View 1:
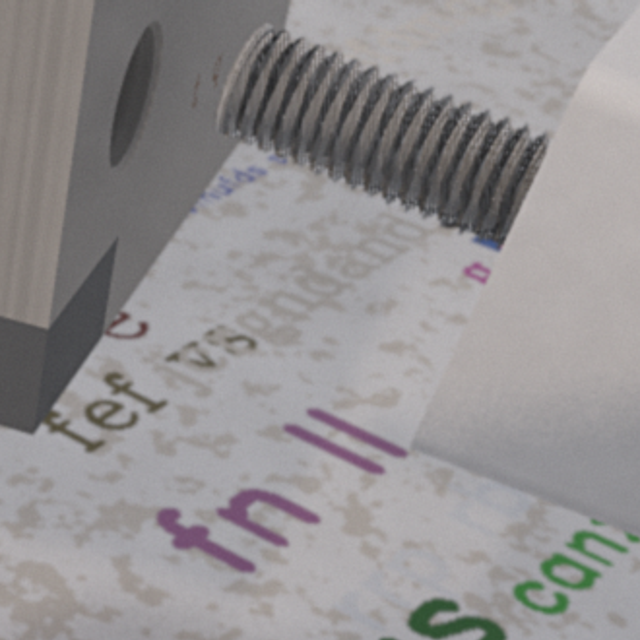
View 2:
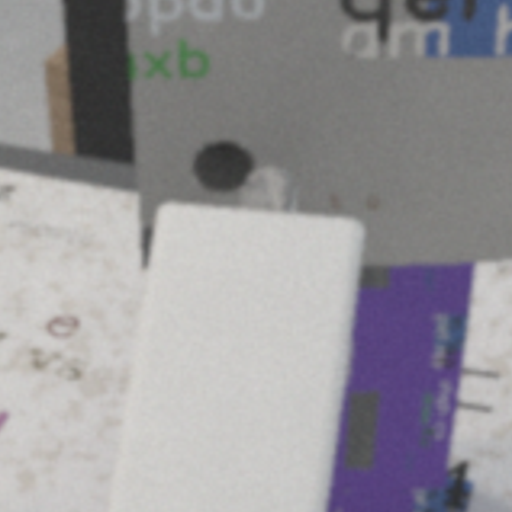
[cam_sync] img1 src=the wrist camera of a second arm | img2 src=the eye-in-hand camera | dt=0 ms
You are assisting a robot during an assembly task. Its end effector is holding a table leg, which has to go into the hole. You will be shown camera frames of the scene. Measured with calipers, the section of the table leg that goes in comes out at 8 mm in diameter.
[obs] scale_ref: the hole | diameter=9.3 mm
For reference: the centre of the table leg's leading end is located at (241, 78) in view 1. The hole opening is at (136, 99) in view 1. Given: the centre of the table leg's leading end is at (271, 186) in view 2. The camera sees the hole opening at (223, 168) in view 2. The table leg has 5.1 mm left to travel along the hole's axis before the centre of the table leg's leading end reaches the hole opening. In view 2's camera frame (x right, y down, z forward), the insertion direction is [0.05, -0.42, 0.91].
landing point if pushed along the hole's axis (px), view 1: (168, 62)
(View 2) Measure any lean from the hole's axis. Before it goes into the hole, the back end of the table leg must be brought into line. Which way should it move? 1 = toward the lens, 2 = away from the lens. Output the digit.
1
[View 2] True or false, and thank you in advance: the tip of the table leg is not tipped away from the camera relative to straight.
True
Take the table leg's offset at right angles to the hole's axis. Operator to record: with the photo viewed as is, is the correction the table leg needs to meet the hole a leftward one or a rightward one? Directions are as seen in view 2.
Leftward
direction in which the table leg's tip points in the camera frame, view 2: [0.16, -0.53, 0.83]
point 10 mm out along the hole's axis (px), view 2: (223, 204)
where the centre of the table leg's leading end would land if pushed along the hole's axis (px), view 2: (270, 169)
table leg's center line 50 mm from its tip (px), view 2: (231, 450)
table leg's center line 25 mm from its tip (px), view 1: (602, 224)
